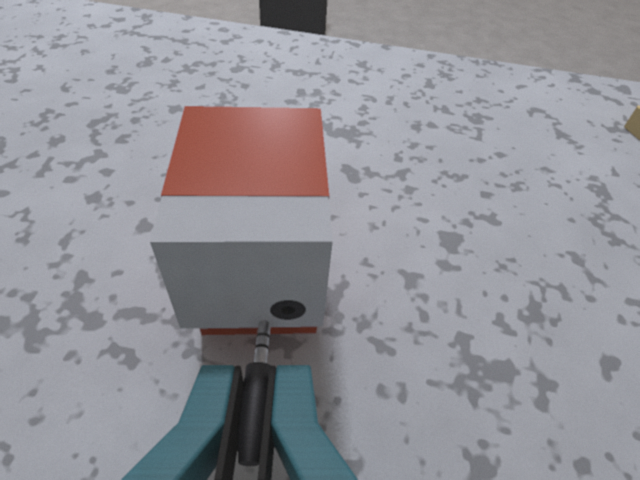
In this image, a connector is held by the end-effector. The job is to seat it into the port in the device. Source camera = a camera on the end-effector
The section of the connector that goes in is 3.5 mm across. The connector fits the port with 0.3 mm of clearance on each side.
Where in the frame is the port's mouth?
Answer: (288, 310)
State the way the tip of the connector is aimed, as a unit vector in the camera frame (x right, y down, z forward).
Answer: [0.03, -0.77, 0.64]
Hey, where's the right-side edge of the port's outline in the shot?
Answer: (295, 310)
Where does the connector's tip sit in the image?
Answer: (264, 322)
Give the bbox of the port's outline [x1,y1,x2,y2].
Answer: [280, 306, 295, 314]
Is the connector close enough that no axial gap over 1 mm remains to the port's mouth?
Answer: Yes
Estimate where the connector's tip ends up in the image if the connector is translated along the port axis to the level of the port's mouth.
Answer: (264, 321)
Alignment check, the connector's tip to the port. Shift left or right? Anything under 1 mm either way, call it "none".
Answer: Right
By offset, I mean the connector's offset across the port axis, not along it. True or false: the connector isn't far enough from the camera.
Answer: False
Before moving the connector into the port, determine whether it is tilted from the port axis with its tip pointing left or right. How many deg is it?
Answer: Right, 4.1 deg
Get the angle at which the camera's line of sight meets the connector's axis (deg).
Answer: 59.9 deg
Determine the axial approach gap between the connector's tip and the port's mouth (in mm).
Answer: 0.2 mm
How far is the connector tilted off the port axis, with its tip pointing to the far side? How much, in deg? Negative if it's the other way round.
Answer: -1.2
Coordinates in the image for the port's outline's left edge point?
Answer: (280, 310)
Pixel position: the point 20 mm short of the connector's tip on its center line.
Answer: (257, 389)
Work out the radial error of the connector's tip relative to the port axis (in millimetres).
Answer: 8.9 mm
